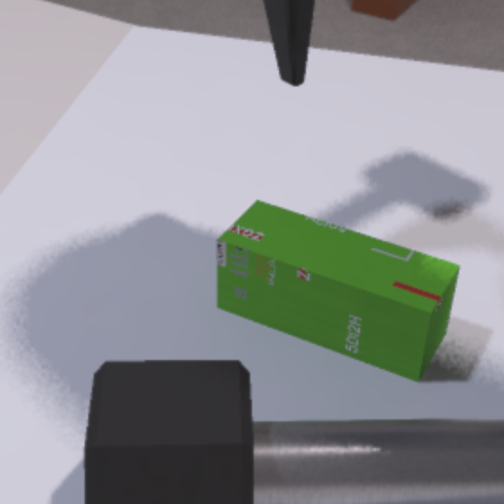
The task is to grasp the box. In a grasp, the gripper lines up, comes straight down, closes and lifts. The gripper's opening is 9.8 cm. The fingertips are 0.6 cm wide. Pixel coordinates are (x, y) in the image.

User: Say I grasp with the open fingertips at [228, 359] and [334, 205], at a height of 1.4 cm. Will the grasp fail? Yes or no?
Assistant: No
